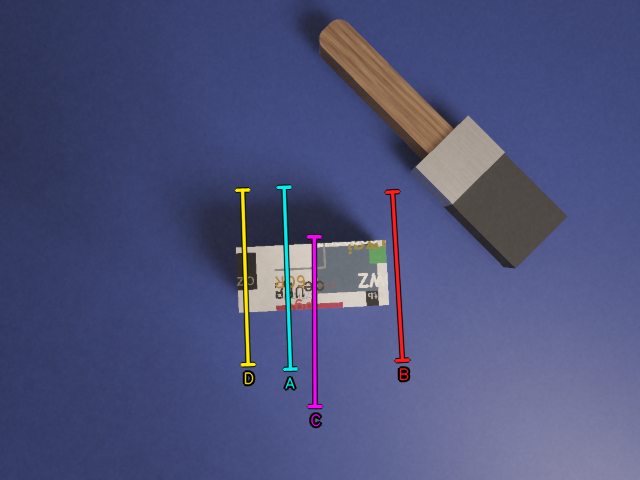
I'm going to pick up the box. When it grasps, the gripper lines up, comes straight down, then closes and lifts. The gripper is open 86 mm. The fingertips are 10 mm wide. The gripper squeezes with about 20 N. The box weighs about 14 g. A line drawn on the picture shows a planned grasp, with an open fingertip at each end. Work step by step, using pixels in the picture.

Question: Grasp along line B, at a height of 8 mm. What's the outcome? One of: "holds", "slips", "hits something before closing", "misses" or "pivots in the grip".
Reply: Open fingertips: (392, 191) and (402, 360)
Way in: clear.
Between the pads: nothing. They close 3 mm to the side of it.
Answer: misses
